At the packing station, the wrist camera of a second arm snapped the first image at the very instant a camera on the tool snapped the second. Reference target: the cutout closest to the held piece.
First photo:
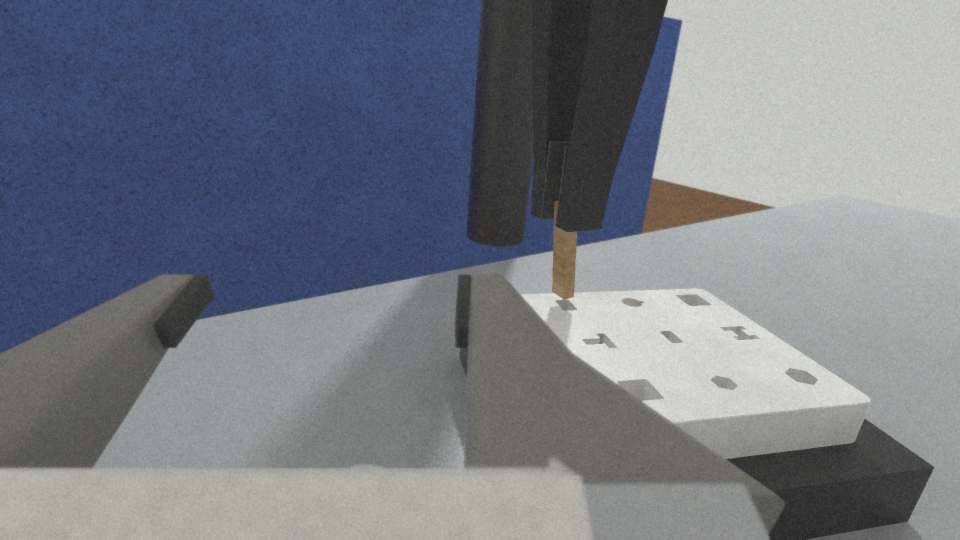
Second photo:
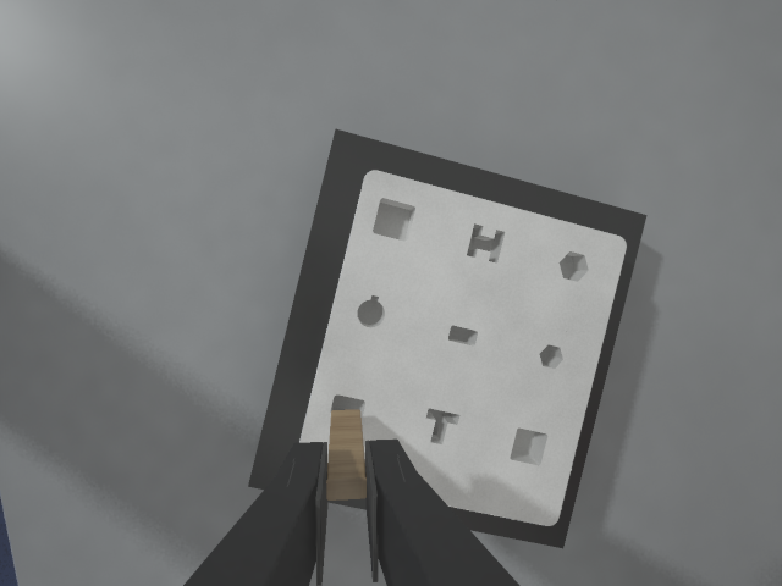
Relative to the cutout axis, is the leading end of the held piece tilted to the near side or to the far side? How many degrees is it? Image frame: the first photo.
Far side, 4°
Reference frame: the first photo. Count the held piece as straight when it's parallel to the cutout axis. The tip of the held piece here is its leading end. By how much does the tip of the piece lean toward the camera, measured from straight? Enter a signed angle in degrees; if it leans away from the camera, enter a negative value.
-4°
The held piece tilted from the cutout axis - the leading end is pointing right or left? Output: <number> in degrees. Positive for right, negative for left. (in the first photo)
5
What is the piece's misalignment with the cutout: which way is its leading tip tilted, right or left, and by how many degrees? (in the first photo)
Right, 5 degrees
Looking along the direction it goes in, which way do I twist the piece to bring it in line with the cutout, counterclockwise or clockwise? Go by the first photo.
Twist it 14° clockwise.
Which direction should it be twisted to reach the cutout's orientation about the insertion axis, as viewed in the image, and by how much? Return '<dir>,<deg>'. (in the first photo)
clockwise,14
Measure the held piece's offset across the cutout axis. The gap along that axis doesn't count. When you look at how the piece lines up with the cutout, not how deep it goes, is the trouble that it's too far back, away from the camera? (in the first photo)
No
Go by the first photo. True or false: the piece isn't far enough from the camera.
True
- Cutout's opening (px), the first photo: (566, 304)
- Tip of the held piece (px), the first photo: (562, 293)
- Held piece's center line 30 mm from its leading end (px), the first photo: (565, 234)
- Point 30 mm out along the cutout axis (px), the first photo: (574, 245)
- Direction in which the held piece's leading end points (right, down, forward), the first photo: [0.03, 0.91, 0.41]
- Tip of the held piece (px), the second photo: (346, 418)
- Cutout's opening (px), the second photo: (348, 407)
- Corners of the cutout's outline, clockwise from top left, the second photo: (334, 393), (366, 400), (361, 420), (329, 413)
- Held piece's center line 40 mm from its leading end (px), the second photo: (346, 479)
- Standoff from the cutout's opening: 5.7 mm
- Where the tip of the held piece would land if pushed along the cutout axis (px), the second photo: (346, 413)
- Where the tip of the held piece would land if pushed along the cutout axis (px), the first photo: (561, 304)
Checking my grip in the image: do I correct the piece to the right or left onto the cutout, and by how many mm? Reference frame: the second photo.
Right, 0.8 mm
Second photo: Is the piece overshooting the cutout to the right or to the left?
left
